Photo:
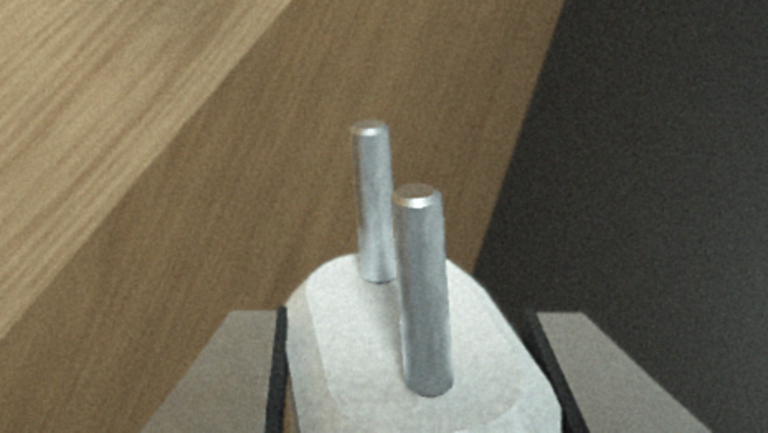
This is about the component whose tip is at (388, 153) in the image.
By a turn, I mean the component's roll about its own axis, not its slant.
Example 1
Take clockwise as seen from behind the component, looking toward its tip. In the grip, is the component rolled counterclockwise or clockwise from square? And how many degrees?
9° clockwise

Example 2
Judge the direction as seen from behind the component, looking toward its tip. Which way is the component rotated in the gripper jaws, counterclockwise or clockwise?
Clockwise

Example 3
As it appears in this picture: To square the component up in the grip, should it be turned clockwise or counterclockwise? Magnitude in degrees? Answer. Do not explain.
9° clockwise
